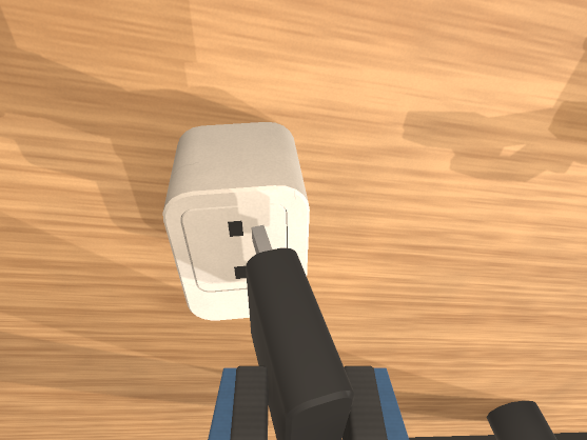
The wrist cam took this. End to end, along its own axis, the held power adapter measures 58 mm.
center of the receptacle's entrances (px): (238, 251)
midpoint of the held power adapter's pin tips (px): (258, 254)
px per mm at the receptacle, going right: 2.9
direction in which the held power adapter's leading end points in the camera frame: [-0.27, -0.62, 0.74]
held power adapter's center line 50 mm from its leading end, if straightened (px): (268, 412)
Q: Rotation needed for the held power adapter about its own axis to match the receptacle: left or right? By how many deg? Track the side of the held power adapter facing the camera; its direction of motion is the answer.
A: left, 1°
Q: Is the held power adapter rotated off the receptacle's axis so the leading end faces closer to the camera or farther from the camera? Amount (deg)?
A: closer, 1°
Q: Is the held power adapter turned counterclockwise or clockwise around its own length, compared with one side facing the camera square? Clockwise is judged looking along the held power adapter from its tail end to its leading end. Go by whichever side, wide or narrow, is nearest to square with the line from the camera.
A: clockwise
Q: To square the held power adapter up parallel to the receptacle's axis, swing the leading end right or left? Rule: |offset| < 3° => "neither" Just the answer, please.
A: right
